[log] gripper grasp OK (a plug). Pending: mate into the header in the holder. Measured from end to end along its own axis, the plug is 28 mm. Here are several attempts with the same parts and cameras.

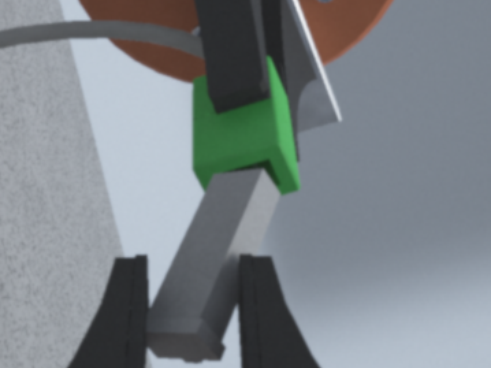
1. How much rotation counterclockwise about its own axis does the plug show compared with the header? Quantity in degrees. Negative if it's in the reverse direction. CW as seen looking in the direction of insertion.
+10

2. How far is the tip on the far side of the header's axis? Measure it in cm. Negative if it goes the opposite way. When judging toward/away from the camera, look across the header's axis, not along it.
-0.62
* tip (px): (247, 182)
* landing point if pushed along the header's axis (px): (245, 151)

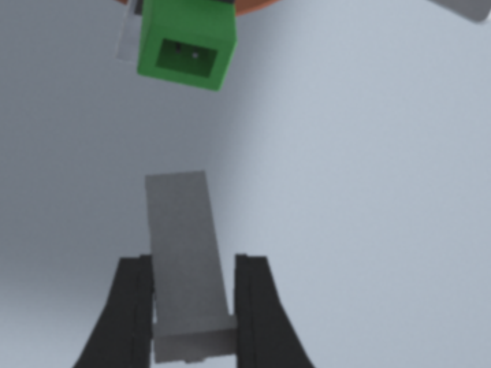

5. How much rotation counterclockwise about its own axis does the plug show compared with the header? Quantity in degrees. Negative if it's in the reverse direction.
+15

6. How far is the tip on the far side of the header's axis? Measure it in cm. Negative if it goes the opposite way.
+0.75
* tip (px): (175, 184)
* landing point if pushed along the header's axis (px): (177, 93)
